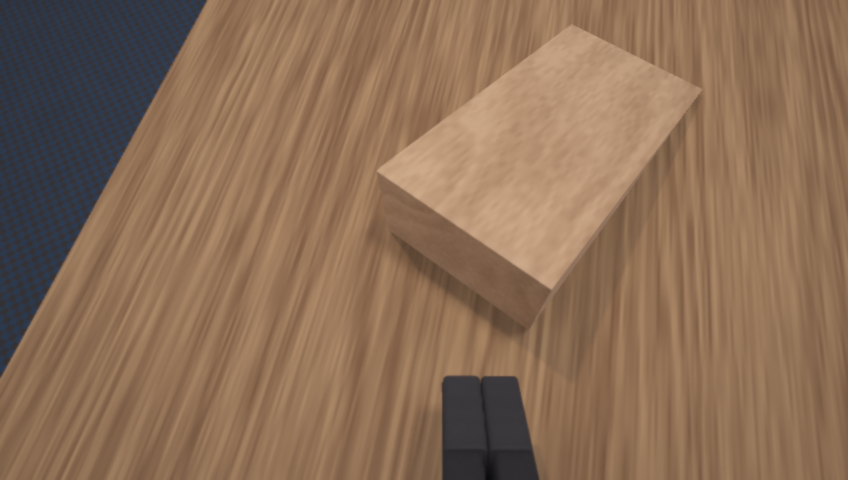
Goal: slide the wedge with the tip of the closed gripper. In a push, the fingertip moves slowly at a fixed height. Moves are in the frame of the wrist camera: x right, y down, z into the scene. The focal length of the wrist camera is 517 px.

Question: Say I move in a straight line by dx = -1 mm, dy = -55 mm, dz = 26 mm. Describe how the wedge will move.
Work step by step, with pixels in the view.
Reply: The push goes from (479, 406) to (465, 200).
In the view, it goes mostly up.
The center of mass is at (532, 170). Projected to the push's height, it's at (537, 152).
The push's line passes left of the center of mass.
Pushing up, left of the center of mass, turns it clockwise.
Answer: It slides, and turns clockwise by about 10° (seen from above).

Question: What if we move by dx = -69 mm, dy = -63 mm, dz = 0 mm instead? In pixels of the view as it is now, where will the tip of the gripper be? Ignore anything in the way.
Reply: (209, 160)
